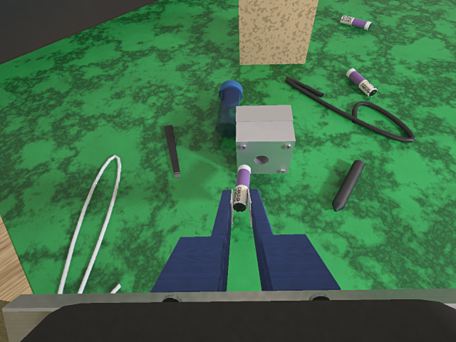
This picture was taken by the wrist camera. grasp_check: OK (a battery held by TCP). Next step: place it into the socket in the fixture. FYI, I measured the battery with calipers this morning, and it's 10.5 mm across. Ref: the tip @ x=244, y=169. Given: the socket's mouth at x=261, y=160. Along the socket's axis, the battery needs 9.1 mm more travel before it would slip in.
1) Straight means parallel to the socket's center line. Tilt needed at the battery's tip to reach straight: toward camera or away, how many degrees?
Toward, 16°
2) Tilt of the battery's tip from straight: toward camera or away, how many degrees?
Away, 16°
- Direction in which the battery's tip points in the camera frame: [0.13, -0.63, 0.77]
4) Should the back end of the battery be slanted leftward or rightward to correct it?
It should be slanted rightward.
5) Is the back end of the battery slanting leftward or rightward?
It slants leftward.
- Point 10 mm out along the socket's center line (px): x=261, y=169
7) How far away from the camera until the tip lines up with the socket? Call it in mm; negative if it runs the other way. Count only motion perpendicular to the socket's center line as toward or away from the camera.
-0.3
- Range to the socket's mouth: 21.1 cm
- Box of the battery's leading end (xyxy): [238, 164, 250, 173]
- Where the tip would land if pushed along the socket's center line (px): x=244, y=160
